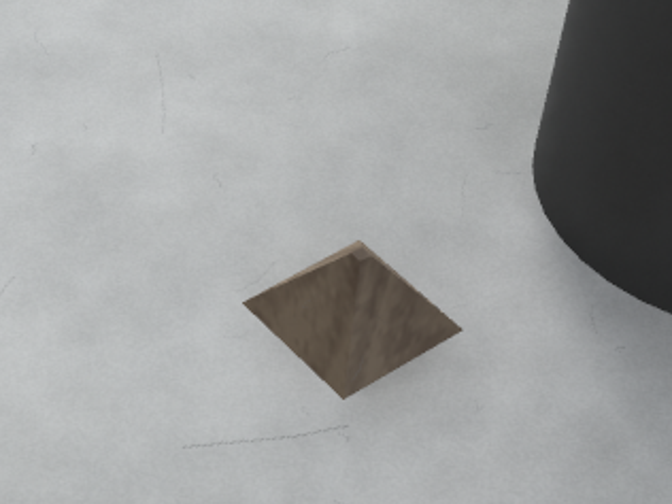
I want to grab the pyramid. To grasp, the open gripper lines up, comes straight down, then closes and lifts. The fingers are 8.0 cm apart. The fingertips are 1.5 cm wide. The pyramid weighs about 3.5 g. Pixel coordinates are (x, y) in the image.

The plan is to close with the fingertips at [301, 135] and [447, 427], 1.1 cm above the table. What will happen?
It slips out of the fingers as they lift.
